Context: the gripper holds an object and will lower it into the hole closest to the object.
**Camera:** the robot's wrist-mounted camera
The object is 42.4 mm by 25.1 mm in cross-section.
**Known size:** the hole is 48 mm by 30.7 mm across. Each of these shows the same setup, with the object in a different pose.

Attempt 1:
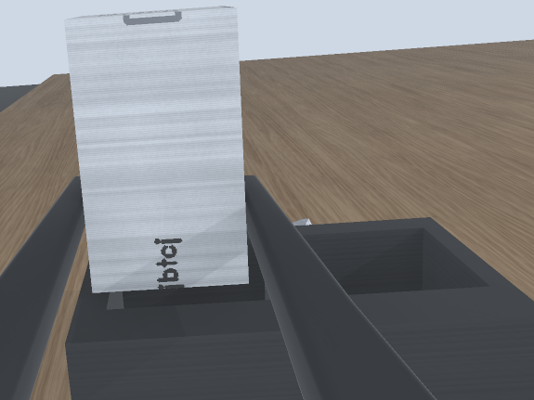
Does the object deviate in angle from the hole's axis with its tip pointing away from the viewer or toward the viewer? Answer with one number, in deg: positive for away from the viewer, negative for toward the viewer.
0
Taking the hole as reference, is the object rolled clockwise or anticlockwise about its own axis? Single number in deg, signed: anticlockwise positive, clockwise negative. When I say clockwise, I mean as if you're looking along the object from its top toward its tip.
0
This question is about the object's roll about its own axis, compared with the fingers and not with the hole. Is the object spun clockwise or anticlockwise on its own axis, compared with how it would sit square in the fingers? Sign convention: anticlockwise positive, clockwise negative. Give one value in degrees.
0
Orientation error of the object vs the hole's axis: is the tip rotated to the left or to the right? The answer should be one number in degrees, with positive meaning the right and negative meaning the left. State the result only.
0
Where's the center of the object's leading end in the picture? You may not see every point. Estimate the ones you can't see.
[169, 261]
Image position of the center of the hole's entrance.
[193, 269]
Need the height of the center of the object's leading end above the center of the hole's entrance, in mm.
2.9

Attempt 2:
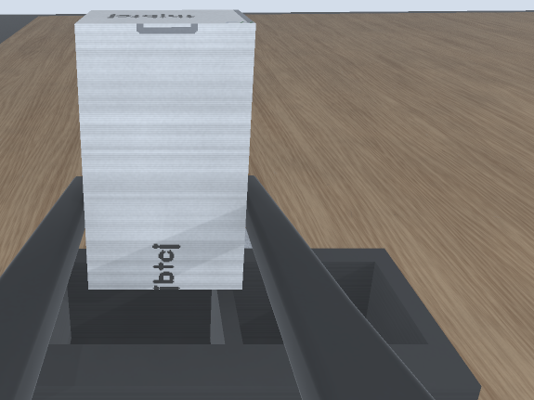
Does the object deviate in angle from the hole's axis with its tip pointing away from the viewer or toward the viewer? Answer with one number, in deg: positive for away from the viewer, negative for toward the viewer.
-2
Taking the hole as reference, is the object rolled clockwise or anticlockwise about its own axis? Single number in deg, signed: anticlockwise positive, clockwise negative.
0
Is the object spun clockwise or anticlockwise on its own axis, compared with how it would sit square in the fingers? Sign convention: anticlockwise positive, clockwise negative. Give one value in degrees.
0
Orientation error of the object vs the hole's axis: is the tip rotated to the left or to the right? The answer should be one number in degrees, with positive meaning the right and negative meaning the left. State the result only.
0
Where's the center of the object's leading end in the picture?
[165, 259]
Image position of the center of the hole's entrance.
[136, 298]
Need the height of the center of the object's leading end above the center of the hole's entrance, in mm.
7.8

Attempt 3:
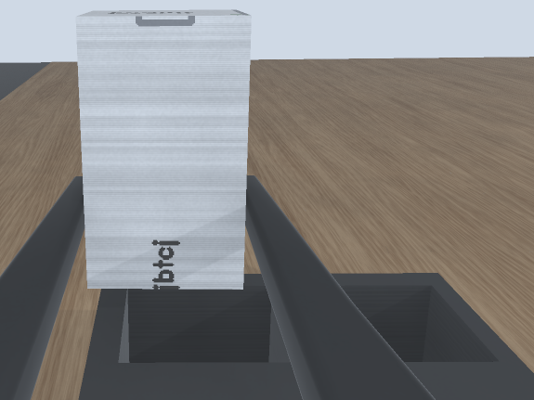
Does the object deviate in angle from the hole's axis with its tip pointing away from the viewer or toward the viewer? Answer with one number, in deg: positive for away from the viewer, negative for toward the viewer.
0
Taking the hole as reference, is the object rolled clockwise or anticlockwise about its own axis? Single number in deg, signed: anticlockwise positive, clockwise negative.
-1
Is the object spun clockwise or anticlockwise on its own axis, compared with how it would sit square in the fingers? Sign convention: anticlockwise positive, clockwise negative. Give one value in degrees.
-1
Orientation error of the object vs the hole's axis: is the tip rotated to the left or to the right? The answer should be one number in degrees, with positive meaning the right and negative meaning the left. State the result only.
0
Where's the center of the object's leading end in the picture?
[165, 261]
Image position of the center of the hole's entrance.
[203, 320]
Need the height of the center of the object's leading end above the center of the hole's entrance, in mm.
17.2
